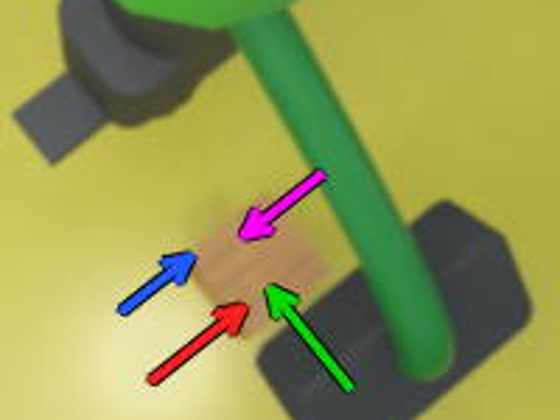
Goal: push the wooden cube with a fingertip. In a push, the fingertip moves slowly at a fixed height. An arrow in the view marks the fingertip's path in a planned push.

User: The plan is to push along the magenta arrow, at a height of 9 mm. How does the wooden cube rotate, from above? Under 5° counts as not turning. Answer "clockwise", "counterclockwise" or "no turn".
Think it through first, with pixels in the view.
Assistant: The push goes from (320, 175) to (245, 234).
In the view, it goes mostly left.
The center of mass is at (253, 268).
The push's line passes above the center of mass.
Pushing left, above the center of mass, turns it counterclockwise.
Answer: counterclockwise
